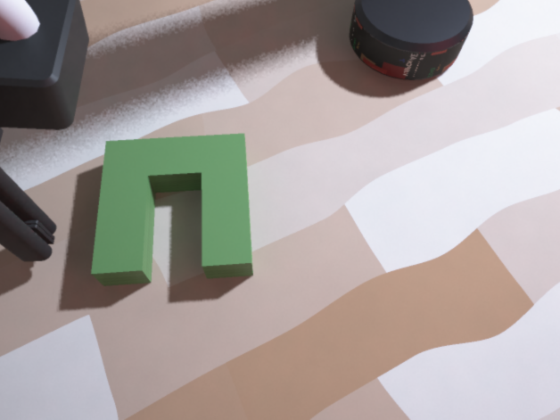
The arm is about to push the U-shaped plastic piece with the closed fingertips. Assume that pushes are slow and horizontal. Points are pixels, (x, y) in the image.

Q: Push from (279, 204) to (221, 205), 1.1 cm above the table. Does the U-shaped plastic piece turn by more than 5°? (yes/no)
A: no
